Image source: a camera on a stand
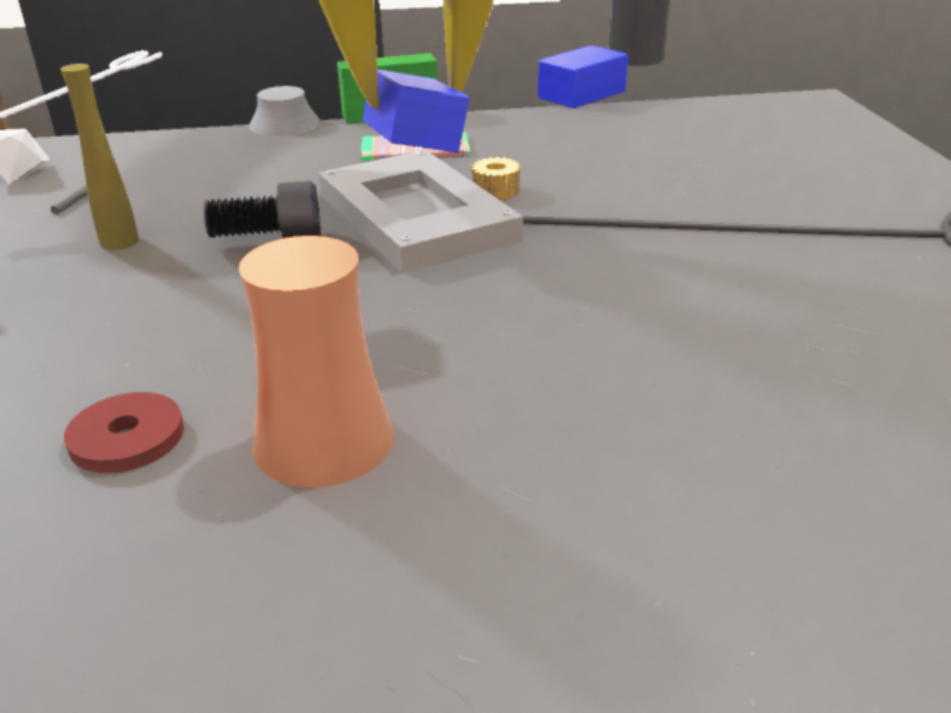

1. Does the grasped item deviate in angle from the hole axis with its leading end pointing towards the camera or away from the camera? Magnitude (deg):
10° towards
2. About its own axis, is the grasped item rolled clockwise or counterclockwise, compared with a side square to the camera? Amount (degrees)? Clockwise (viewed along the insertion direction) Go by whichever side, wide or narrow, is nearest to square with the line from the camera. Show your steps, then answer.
Across its leading end, its midline runs from [377, 132] to [440, 141]
Square to the camera, that would run from [376, 130] to [441, 143]
So it's rolled about 18° counterclockwise
Answer: 18° counterclockwise
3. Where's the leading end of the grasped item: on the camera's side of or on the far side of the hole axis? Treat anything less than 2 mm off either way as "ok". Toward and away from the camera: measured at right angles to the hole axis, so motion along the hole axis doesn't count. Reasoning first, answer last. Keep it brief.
Leading end at [409, 137], hole at [412, 193]
Gap along the axis ≈ 31.1 mm
Pushed straight in, it lands at [412, 193]
Its miss has a component of 0.2 px towards the camera
Scale that way ≈ 0.74 px/mm
Offset = 0.2 / 0.74 = 0.3 mm
Answer: ok
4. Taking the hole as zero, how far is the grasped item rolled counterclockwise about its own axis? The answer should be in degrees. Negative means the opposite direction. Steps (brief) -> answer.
Across its leading end, its midline runs from [377, 132] to [440, 141]
Matched to the hole, that would run from [379, 133] to [437, 140]
So it's rolled about 10° clockwise
Answer: -10
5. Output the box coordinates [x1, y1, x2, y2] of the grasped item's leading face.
[364, 122, 456, 152]
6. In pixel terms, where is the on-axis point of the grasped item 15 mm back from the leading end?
[414, 107]
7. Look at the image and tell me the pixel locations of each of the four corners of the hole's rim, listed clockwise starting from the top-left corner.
[360, 182], [420, 169], [468, 205], [404, 220]
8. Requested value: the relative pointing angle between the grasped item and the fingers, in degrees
17
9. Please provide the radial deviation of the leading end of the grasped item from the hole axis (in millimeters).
0.3
